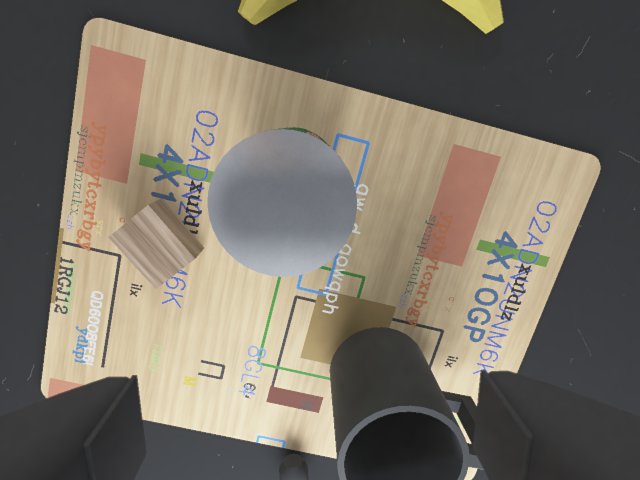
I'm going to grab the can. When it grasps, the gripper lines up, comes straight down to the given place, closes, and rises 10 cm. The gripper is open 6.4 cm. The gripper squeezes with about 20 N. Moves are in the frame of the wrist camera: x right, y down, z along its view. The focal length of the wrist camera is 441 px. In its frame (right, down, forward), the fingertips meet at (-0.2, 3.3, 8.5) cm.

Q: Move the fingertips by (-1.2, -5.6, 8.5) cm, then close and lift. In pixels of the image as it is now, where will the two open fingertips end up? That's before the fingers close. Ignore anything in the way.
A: (200, 179) and (367, 179)

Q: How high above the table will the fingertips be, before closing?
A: 11.8 cm

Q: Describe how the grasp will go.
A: It's held firmly, and lifts cleanly.

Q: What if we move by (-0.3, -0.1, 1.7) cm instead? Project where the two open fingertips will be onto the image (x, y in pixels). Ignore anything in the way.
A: (160, 379) and (439, 375)

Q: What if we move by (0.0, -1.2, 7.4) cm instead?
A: (225, 300) and (403, 298)

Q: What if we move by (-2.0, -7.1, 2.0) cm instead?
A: (94, 80) and (363, 80)

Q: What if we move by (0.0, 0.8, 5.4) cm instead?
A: (212, 370) and (415, 367)

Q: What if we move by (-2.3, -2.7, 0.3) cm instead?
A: (32, 272) and (357, 269)

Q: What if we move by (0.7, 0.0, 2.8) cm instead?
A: (214, 370) and (463, 367)

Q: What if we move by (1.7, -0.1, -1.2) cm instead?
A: (218, 441) and (605, 434)

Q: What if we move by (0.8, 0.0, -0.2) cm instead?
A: (181, 418) and (520, 412)
